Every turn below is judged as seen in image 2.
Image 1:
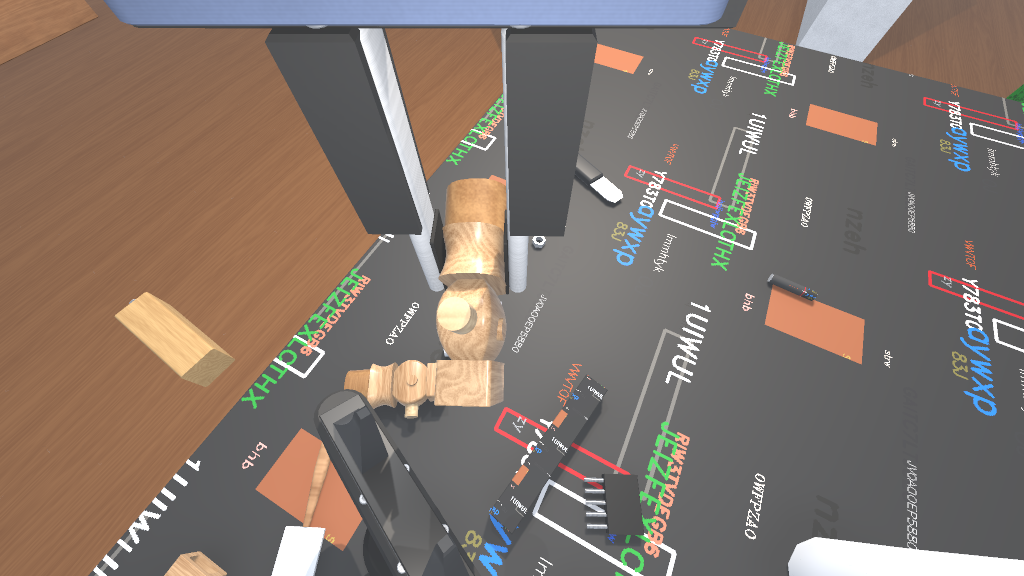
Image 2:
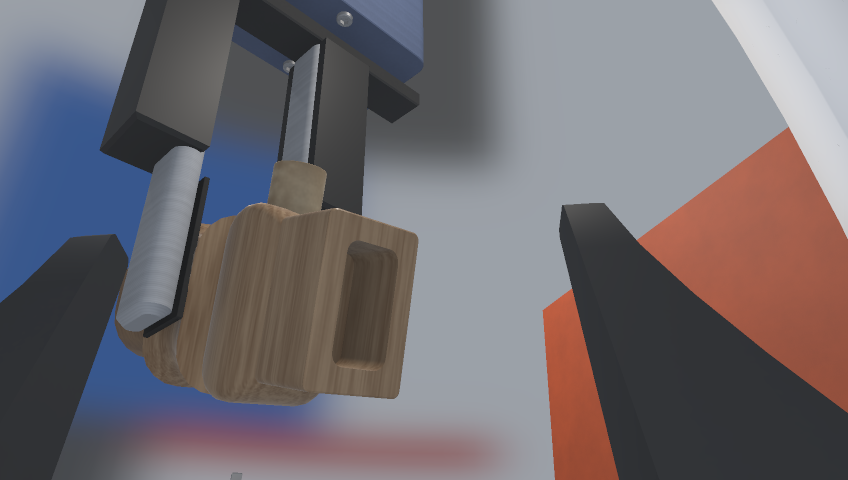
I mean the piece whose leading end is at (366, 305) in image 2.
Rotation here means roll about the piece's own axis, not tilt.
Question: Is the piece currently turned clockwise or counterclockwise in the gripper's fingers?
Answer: counterclockwise
